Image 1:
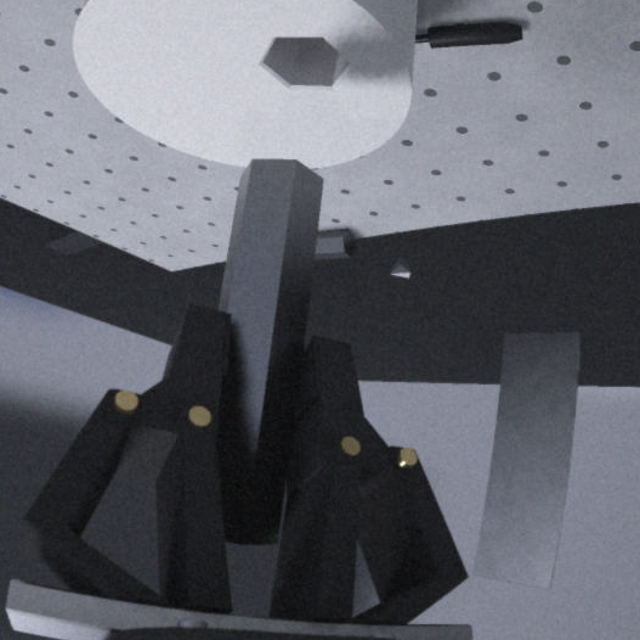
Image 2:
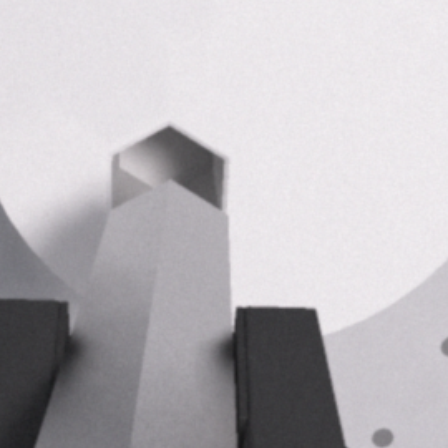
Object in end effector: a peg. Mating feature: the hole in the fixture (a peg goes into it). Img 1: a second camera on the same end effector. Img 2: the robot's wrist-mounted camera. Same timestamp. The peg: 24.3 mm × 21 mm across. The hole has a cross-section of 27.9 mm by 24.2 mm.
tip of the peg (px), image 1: (281, 177)
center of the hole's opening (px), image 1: (305, 64)
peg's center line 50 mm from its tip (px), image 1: (256, 350)
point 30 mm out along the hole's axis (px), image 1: (289, 141)
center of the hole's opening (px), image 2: (167, 190)
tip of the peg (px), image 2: (168, 245)
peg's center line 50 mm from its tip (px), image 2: (153, 357)
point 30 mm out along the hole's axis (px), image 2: (167, 232)
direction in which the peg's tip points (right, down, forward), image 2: [0.04, -0.41, 0.91]
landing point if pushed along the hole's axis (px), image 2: (167, 185)
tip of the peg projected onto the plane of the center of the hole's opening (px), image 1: (303, 66)
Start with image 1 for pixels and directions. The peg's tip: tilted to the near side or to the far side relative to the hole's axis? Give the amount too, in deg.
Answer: near side, 1 deg
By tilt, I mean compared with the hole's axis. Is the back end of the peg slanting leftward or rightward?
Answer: It slants rightward.
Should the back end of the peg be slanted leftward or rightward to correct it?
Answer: It should be slanted leftward.
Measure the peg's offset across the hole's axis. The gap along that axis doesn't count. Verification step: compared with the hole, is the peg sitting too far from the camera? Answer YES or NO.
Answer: YES
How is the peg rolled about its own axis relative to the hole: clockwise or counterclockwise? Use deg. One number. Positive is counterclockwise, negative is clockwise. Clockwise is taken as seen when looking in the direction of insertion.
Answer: 0
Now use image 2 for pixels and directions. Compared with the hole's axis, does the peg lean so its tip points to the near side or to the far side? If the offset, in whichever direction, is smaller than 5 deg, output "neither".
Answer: neither
